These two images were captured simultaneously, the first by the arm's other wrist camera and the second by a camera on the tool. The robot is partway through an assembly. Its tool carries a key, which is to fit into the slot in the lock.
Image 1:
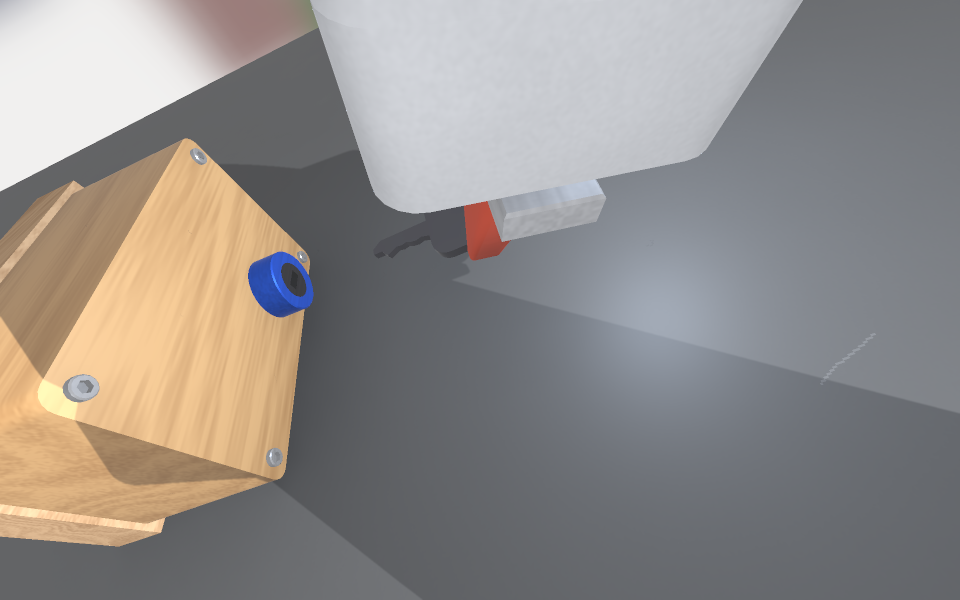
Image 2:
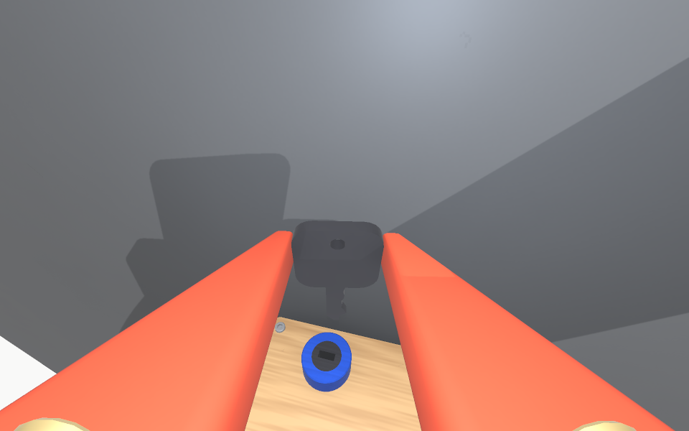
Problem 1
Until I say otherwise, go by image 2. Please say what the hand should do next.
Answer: Swing the key's rear end 2.3 degrees away from the camera, pivoting on its tip. Turn it 13.4 degrees clockwise, as seen from its rear end. Shift the key 4 mm left and 1 mm away from the camera. Then guide it straight in.
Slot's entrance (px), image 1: (294, 279)
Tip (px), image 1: (375, 254)
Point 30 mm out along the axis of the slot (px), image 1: (371, 247)
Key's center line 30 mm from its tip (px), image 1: (458, 218)
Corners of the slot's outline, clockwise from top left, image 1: (292, 270), (298, 275), (296, 289), (290, 284)
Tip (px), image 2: (336, 316)
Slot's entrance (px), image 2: (326, 355)
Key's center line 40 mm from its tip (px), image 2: (337, 236)
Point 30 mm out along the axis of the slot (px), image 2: (325, 316)
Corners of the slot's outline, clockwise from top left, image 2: (319, 350), (335, 354), (333, 361), (317, 357)
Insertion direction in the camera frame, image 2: [-0.02, 0.77, 0.63]
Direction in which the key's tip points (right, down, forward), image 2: [-0.03, 0.75, 0.66]
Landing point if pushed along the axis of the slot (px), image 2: (335, 357)
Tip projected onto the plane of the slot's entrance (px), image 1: (293, 288)
